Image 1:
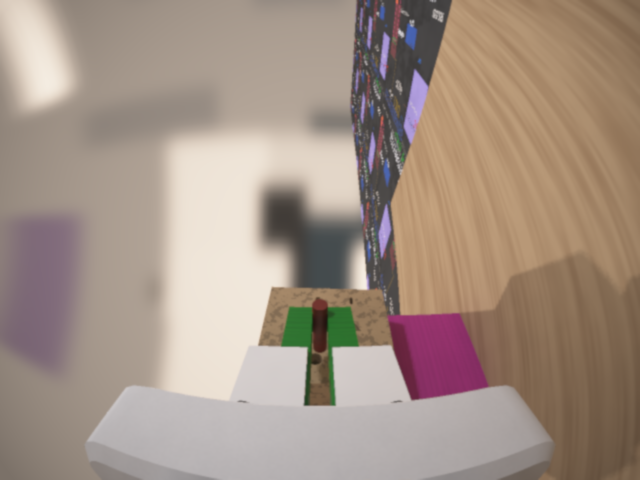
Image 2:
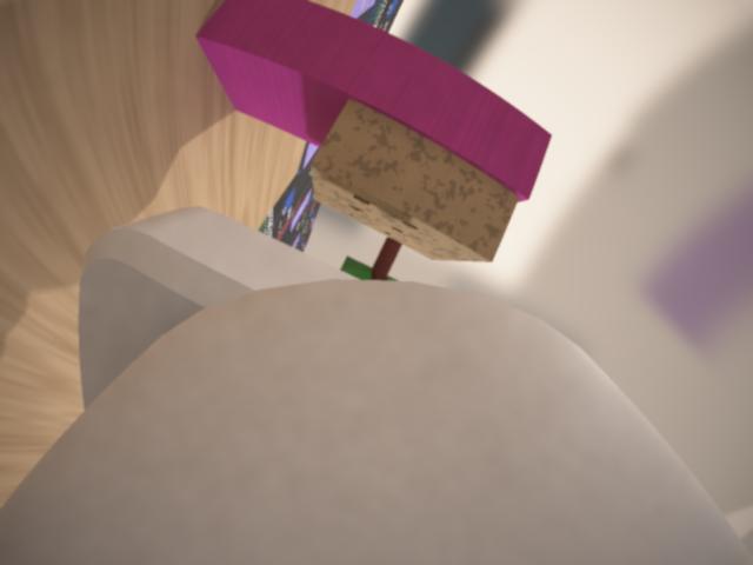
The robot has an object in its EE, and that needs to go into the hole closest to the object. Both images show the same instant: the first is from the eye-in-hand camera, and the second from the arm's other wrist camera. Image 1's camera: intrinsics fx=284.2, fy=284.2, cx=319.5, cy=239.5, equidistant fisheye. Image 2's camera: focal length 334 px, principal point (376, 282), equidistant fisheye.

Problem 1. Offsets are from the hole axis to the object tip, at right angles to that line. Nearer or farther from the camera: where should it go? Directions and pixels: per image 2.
nearer
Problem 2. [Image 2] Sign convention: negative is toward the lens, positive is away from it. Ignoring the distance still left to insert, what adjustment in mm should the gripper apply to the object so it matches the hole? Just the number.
-1
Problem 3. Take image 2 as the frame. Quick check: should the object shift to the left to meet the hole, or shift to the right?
It should shift to the right.
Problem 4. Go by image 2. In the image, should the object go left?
No
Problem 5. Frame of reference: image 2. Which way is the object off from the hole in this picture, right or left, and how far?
Left, 3 mm
